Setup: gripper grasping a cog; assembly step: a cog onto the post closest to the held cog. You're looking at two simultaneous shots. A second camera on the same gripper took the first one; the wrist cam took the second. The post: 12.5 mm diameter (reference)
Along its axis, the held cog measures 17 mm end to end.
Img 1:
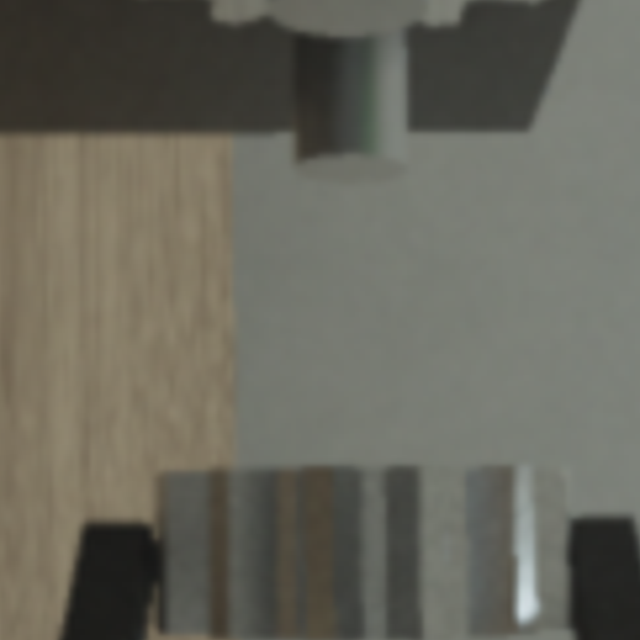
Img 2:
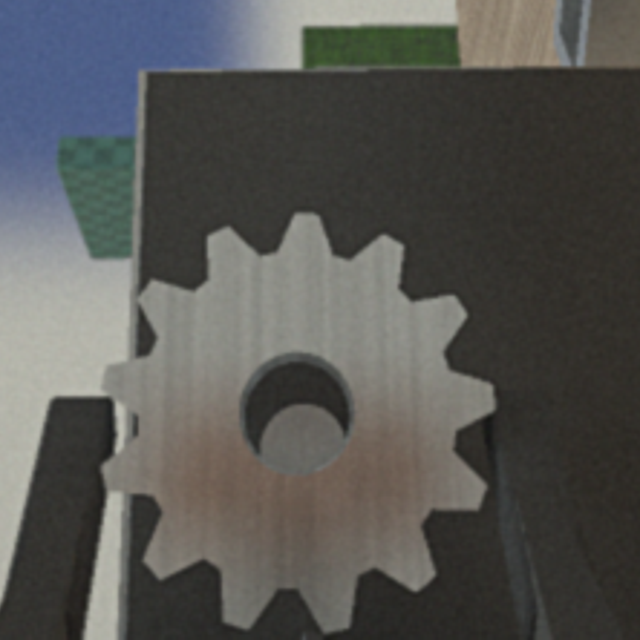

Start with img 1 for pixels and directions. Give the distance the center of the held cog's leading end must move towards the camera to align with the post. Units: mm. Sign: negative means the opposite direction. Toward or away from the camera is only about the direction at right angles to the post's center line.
4
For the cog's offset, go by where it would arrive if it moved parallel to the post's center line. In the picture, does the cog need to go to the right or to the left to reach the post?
It needs to go to the left.
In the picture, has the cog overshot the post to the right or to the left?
It has overshot to the right.
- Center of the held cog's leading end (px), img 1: (361, 476)
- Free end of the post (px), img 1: (350, 169)
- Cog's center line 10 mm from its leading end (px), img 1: (362, 569)
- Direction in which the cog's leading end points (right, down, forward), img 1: [-0.01, -0.94, 0.35]
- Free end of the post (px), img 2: (303, 449)
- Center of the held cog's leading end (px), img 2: (297, 416)
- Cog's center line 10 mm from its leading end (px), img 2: (297, 414)
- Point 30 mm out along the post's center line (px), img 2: (304, 449)
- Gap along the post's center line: 33 mm
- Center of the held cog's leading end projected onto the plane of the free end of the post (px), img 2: (297, 422)
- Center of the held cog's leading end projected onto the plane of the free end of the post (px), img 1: (358, 178)
